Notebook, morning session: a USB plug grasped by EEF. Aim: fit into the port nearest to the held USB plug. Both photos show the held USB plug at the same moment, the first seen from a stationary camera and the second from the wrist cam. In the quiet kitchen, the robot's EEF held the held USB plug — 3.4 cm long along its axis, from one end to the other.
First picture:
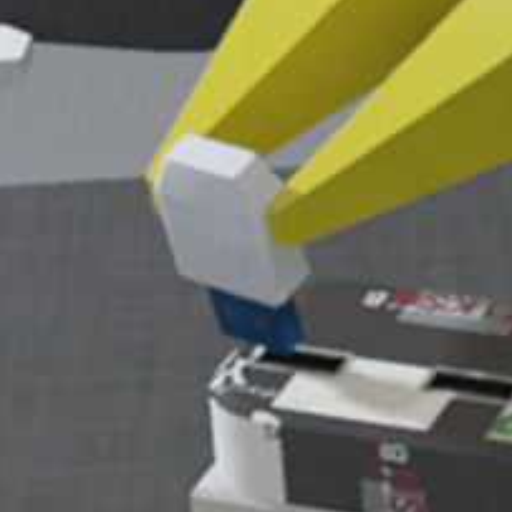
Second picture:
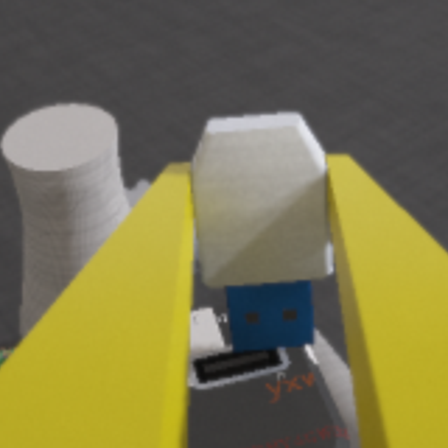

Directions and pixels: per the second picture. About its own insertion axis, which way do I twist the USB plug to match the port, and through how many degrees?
Counterclockwise, through 14 degrees.
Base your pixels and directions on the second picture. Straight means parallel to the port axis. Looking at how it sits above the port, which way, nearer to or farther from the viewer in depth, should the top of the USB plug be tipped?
Toward the viewer
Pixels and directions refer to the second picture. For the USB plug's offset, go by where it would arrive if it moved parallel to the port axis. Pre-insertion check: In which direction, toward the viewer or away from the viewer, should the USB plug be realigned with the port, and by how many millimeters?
Toward the viewer, 1 mm
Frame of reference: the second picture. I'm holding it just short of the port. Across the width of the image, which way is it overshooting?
To the right.
